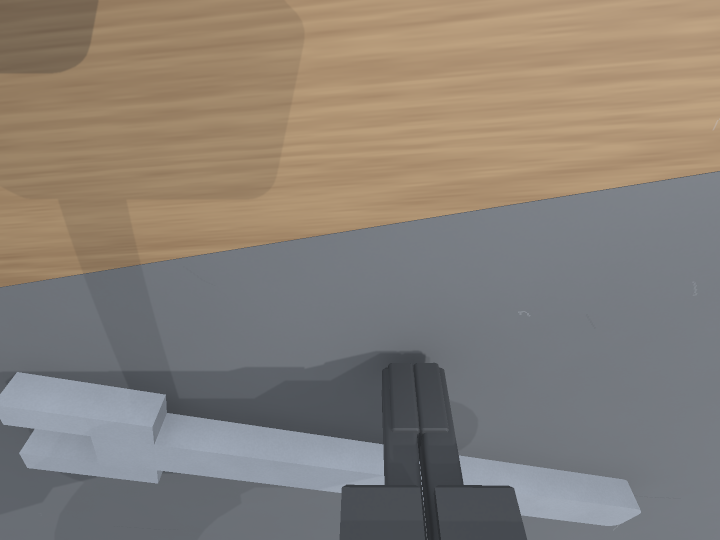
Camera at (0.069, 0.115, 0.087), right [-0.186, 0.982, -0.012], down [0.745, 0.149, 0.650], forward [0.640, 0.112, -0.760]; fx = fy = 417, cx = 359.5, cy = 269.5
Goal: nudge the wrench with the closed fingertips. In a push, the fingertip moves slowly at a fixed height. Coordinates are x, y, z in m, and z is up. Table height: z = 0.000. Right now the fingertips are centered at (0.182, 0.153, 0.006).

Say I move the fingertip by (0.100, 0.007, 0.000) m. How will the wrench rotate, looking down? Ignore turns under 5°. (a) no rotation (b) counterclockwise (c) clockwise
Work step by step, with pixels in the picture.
The push goes from (411, 379) to (371, 499).
In the picture, it goes mostly down.
The center of mass is at (331, 464).
The push's line passes right of the center of mass.
Pushing down, right of the center of mass, turns it clockwise.
Answer: c

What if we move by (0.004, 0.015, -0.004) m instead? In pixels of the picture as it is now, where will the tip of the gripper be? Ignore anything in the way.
(450, 381)

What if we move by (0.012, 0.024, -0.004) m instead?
(466, 396)

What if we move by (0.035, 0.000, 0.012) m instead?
(388, 461)
